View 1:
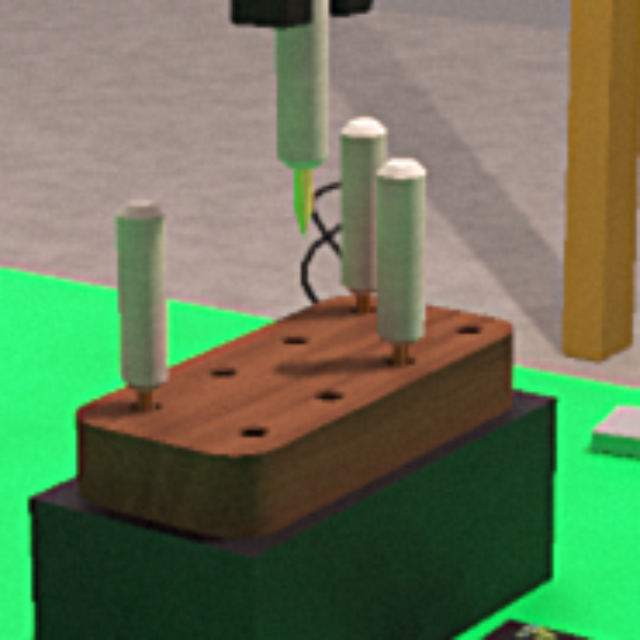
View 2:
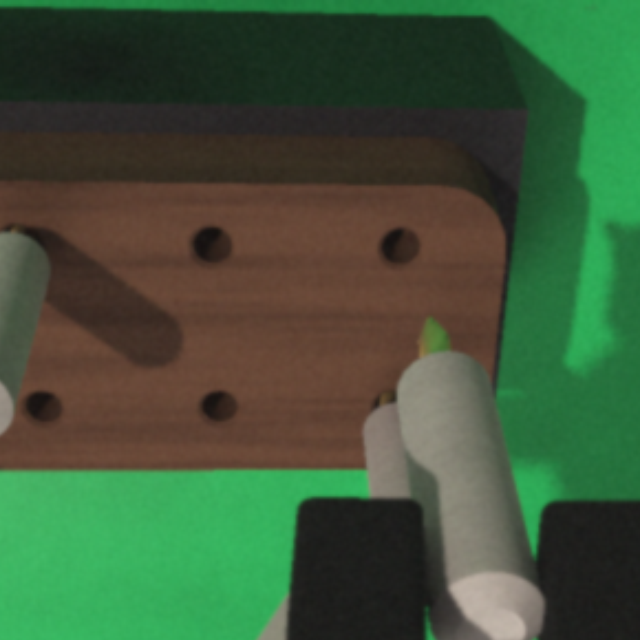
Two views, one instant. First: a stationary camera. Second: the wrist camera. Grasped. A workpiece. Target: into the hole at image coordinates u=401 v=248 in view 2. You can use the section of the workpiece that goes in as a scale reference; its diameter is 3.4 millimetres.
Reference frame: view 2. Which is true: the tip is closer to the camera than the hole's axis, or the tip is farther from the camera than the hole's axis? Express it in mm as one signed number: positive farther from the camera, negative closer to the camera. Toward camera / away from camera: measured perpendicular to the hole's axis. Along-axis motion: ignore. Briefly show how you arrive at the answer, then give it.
View 2: tip at [429, 318], hole at [401, 248]
View 1: tip at [303, 235], hole at [252, 431]
Let g be the gap along the axis, d the offset away from view 2's camera, and s the offset to the right in view 2
s ≈ 1.9 mm
In view 2 it looks 7.9 mm out along the axis: 0.44 g + 0.9 d - 0.01 s = 7.9
In view 1 it looks 36.8 mm out along the axis: 0.94 g + 0.13 d - 0.31 s = 36.8
Solving: g = 41.4 mm, d = -11.4 mm
=> -11.4
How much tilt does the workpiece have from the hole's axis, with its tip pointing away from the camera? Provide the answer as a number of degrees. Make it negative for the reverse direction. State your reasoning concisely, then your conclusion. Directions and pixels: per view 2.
If it were straight, the workpiece would be seen about 29° from end-on
It's seen about 29° from end-on
Its tail end leans 29 - 29 = 0°
=> 0
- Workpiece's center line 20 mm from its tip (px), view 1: [302, 132]
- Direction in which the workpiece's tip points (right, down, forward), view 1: [0.06, 0.95, 0.30]
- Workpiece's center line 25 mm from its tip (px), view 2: [454, 445]
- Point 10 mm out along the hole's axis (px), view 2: [407, 281]
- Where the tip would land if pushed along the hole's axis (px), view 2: [400, 167]
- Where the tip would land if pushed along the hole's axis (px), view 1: [304, 441]
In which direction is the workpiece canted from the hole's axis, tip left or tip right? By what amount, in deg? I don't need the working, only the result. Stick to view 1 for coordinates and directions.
0°
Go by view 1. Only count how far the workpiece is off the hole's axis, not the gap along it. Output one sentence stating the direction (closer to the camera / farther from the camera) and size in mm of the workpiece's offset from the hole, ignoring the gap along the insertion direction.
The workpiece is 6.0 mm closer to the camera.
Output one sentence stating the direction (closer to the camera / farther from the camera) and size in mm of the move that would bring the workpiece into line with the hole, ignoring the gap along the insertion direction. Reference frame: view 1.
Move it 6.0 mm farther from the camera.
